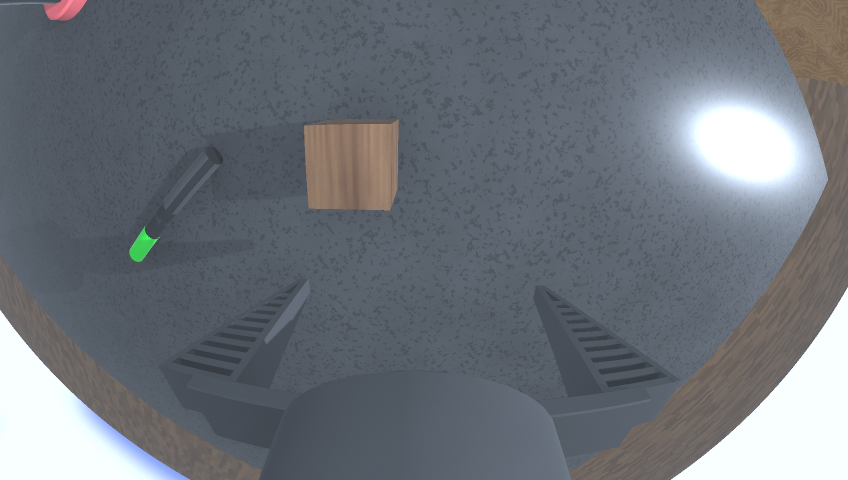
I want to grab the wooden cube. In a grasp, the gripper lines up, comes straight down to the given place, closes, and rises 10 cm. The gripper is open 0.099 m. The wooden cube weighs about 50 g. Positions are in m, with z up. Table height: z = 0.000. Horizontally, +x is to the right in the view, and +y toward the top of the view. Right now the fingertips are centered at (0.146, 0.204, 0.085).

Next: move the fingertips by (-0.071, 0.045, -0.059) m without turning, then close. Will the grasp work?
No

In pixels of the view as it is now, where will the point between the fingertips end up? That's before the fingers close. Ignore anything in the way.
(297, 162)
